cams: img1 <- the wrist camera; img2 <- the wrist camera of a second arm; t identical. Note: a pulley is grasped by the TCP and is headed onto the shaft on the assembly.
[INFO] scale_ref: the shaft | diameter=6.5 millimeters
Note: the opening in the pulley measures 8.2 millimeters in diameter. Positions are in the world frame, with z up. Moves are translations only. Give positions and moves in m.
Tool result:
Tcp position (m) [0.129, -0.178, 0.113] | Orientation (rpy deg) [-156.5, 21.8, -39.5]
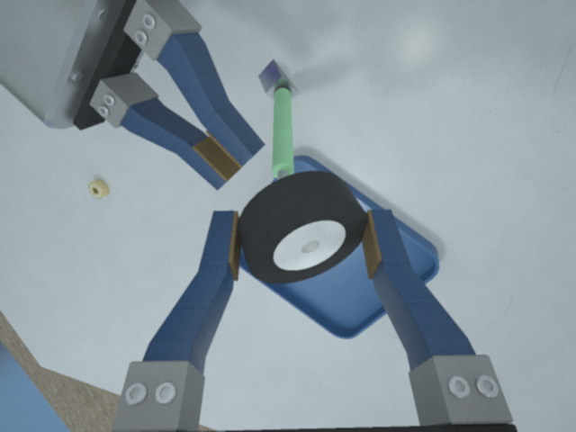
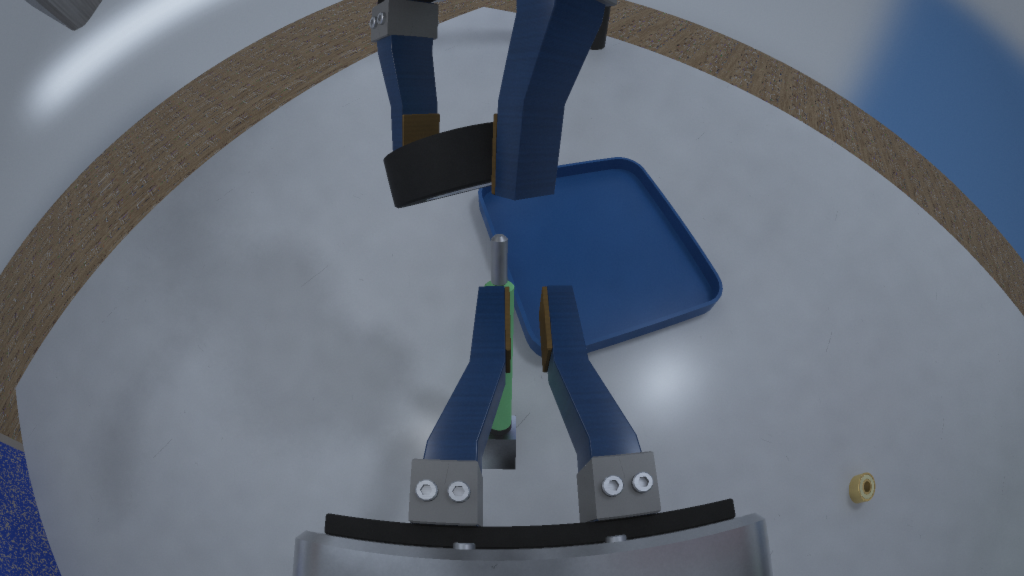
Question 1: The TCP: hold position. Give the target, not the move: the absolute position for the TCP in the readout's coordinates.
[0.129, -0.178, 0.113]
